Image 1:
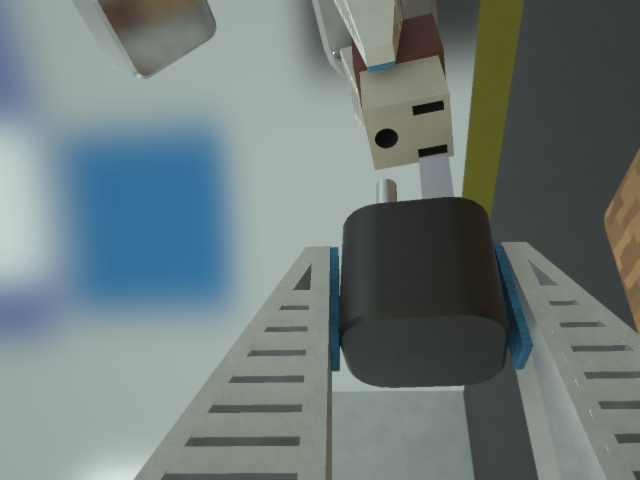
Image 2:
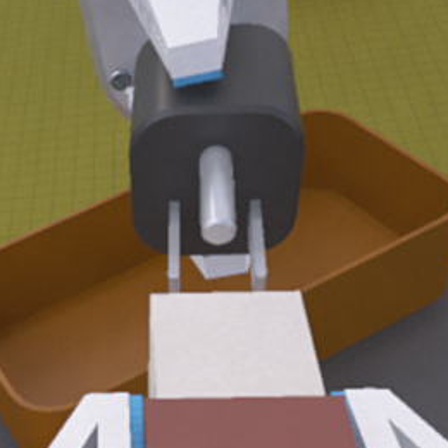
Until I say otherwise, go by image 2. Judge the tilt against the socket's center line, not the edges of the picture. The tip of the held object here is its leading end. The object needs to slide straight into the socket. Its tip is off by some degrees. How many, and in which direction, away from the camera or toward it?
3 degrees, away from the camera.
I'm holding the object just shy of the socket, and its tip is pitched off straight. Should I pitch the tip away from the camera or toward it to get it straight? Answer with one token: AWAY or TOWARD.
TOWARD
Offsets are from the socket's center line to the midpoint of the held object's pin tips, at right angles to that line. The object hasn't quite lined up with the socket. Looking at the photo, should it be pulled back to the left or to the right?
It should be pulled back to the left.
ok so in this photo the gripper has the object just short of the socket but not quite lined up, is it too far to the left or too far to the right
too far to the right
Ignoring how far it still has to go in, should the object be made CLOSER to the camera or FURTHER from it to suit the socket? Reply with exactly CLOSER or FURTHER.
FURTHER
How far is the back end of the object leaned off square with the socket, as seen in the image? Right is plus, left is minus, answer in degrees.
4°
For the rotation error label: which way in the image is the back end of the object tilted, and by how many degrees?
Right, 4°
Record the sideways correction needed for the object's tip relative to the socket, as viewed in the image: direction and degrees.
Right, 4°
